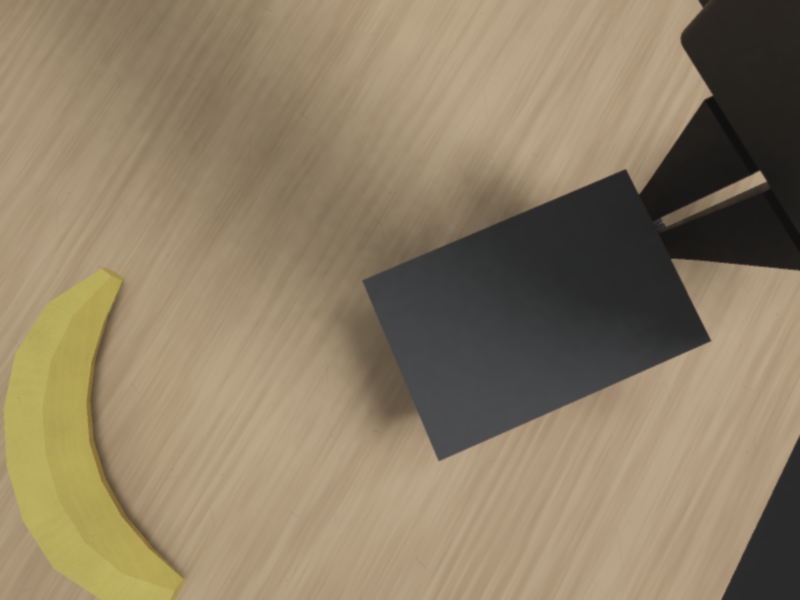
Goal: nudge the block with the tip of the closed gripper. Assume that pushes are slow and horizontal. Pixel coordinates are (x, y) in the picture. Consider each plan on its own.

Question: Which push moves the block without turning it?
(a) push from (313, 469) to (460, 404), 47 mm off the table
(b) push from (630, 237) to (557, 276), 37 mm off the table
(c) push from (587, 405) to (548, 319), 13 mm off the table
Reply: (b)

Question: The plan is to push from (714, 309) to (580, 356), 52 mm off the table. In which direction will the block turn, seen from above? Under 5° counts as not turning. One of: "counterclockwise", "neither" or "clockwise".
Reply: clockwise

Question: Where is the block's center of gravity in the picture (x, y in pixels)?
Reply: (501, 318)

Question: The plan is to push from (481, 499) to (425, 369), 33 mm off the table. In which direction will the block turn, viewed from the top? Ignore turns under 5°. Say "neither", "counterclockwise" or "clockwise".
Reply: clockwise

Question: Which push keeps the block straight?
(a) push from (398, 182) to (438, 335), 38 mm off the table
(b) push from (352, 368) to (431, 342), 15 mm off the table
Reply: (b)

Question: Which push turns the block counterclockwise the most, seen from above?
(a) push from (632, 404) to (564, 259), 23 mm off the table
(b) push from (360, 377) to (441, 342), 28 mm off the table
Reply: (a)
